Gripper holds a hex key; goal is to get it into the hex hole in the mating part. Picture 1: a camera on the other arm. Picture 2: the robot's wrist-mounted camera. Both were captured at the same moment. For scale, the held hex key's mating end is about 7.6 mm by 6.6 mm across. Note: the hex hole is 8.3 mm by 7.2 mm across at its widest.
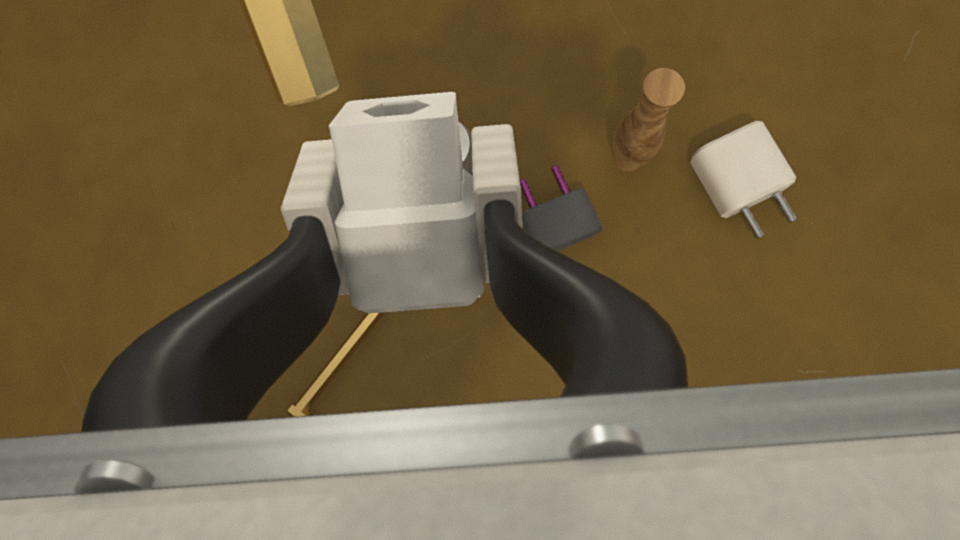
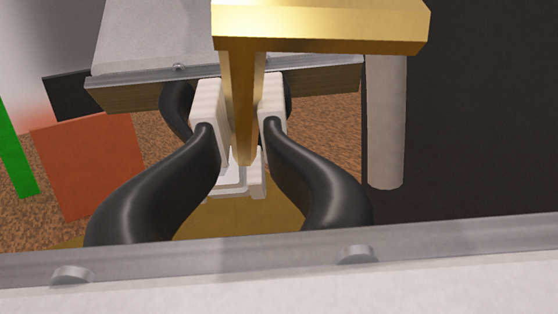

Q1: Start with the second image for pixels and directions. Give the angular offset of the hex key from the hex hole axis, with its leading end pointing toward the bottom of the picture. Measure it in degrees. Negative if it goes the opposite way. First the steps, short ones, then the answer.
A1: Leading end at (244, 156)
50 mm back along its center line: (243, 89)
If it were straight, that would be at (205, 98)
The difference has a component of 9.3 px toward the top of the picture
At about 4.91 px/mm, that's 9.3 / 4.91 = 1.9 mm
Its rear end leans asin(1.9 / 50) = 2° that way, so its leading end points toward the bottom of the picture
So: +2
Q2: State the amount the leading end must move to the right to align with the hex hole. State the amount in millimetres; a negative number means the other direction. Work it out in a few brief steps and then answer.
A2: Leading end at (244, 156), hex hole at (217, 165)
Gap along the axis ≈ 2.6 mm
Pushed straight in, it lands at (245, 158)
Its miss has a component of 28.1 px to the right
Scale that way ≈ 3.03 px/mm
Offset = 28.1 / 3.03 = 9.3 mm
So: -9.3
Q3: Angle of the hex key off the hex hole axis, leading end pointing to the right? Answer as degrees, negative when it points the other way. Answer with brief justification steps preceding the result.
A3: Leading end at (244, 156)
50 mm back along its center line: (243, 89)
If it were straight, that would be at (205, 98)
The difference has a component of 37.1 px to the right
At about 5.17 px/mm, that's 37.1 / 5.17 = 7.2 mm
Its rear end leans asin(7.2 / 50) = 8° that way, so its leading end points to the left
So: -8
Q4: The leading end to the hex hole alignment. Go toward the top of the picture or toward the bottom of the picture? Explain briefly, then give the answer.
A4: Leading end at (244, 156), hex hole at (217, 165)
Gap along the axis ≈ 2.6 mm
Pushed straight in, it lands at (245, 158)
Its miss has a component of 7.1 px toward the top of the picture
Scale that way ≈ 2.99 px/mm
Offset = 7.1 / 2.99 = 2.4 mm
So: Down
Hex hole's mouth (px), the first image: (396, 108)
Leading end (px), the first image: (309, 96)
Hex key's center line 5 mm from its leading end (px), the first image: (293, 52)
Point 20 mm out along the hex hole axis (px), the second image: (201, 151)
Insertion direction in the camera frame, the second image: [0.06, 0.22, 0.97]
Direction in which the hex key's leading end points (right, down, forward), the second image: [-0.08, 0.26, 0.96]
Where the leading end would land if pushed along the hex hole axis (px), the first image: (314, 118)
